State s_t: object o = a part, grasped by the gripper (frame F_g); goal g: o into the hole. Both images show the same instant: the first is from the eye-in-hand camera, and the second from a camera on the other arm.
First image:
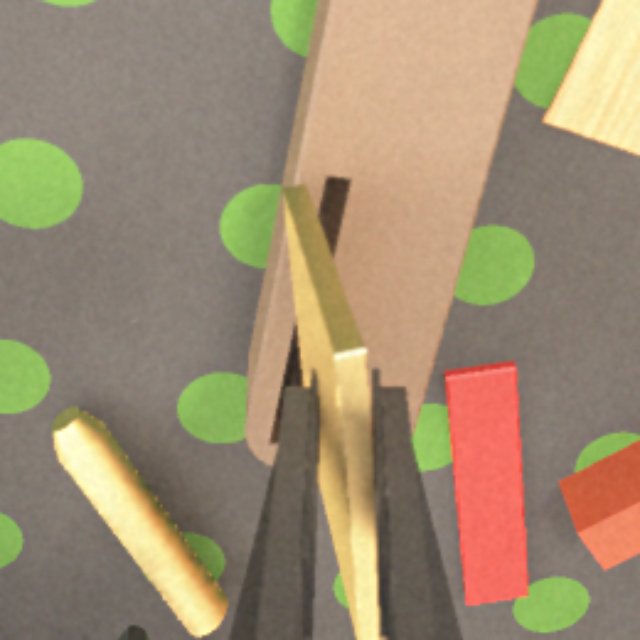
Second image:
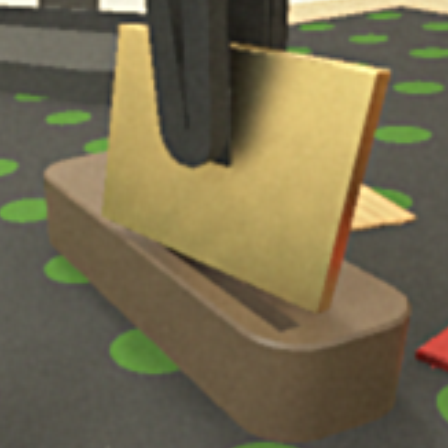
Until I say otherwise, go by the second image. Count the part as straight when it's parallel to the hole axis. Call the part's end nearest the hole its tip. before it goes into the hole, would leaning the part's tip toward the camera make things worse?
yes
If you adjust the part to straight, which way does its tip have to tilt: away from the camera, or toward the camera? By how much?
Away from the camera, 4.8 degrees
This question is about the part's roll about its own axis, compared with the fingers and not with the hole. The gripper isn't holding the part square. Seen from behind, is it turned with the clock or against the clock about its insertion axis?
It's turned against the clock.
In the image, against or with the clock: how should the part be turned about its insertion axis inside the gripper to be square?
with the clock
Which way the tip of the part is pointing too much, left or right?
It points too much to the left.
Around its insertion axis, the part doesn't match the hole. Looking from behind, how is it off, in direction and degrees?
Counter-clockwise by 15.4°
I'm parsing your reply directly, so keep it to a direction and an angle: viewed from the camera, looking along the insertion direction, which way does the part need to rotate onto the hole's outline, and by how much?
clockwise 15.4°
